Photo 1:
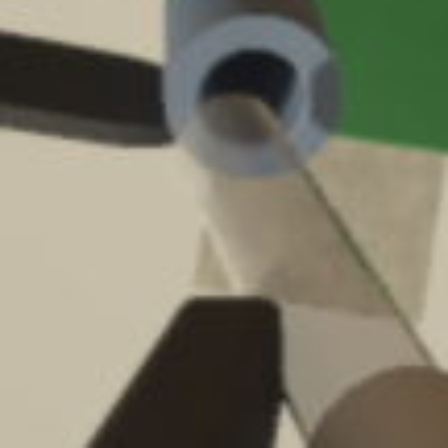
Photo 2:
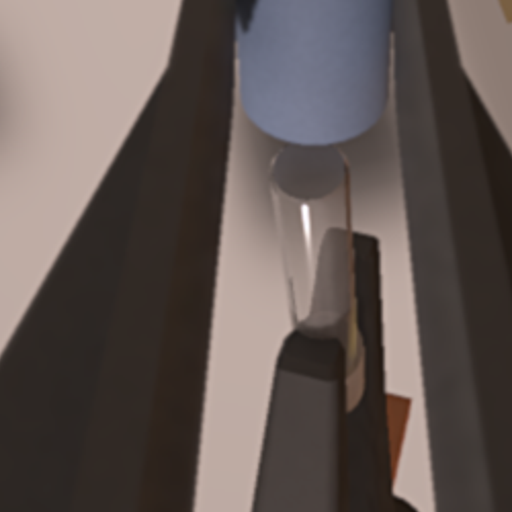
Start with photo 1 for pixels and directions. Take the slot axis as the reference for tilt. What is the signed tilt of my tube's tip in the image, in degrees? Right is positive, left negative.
-9.2°
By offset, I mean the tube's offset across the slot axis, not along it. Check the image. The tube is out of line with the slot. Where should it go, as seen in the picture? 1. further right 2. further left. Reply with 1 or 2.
1
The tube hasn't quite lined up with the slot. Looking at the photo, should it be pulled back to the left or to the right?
It should be pulled back to the right.
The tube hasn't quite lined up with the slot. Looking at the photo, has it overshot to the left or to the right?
It has overshot to the left.
